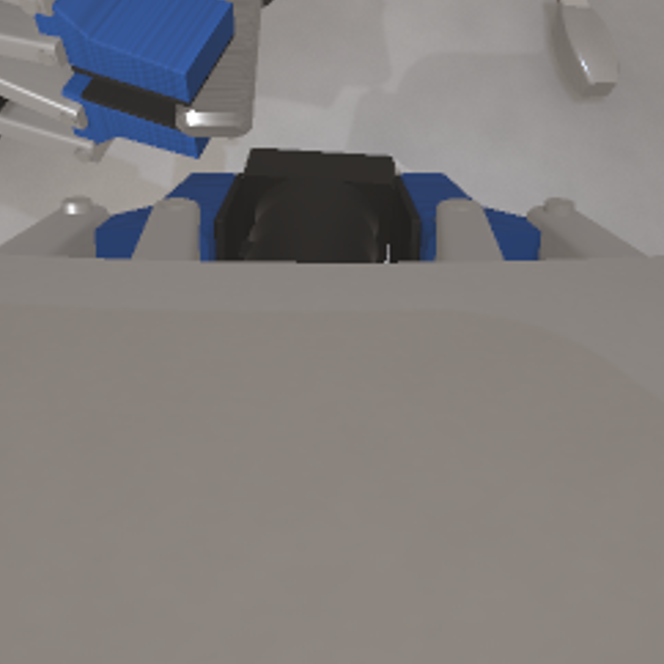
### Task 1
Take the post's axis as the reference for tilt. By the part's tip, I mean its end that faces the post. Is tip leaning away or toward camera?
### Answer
away
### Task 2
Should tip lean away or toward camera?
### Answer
toward
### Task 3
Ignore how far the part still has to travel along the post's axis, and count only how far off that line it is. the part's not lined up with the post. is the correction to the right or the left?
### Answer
to the left
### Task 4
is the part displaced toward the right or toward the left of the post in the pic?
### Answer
toward the right
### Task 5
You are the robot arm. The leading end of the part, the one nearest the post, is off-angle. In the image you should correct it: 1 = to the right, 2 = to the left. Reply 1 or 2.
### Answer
2
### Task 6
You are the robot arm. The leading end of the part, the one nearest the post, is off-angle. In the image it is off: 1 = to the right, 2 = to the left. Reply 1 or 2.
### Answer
1
